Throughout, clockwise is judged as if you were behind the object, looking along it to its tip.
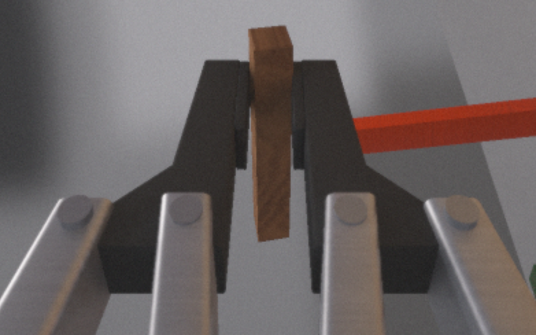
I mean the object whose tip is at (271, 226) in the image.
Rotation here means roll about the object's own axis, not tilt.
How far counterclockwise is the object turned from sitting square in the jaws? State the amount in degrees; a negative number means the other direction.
+10.3
